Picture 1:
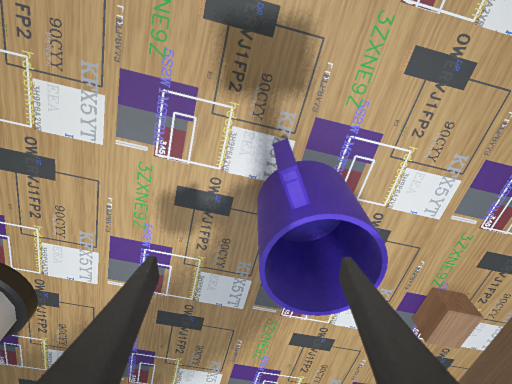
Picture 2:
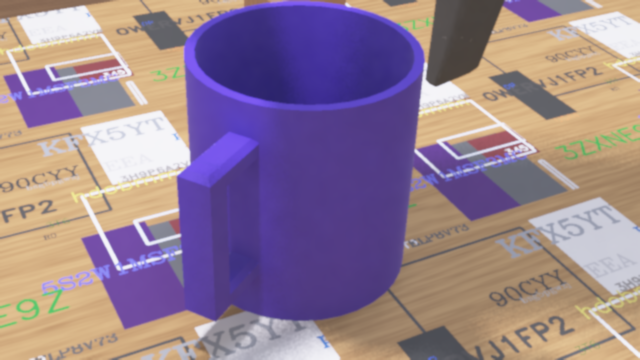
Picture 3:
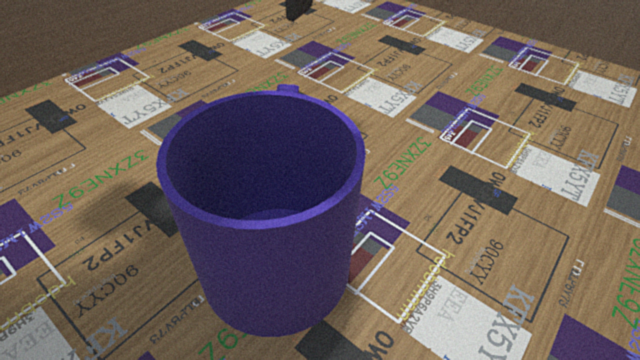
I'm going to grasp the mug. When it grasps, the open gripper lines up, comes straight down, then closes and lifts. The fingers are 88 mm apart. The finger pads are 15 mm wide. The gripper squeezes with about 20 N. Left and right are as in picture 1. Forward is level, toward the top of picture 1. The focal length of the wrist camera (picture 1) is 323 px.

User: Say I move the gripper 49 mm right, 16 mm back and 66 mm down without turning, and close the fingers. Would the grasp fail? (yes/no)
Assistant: no
